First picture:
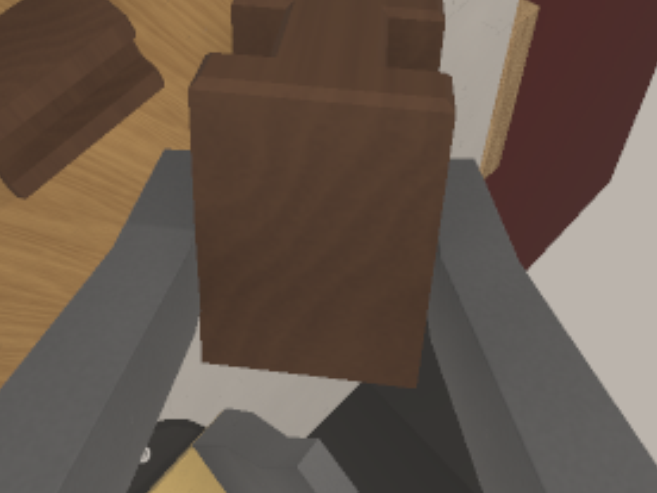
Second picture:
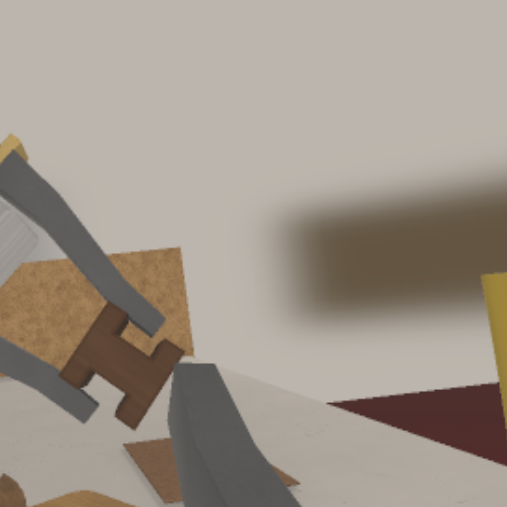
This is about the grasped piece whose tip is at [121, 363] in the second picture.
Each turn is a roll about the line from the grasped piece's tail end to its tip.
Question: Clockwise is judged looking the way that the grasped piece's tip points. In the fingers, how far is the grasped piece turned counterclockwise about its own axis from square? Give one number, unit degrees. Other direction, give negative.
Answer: -5
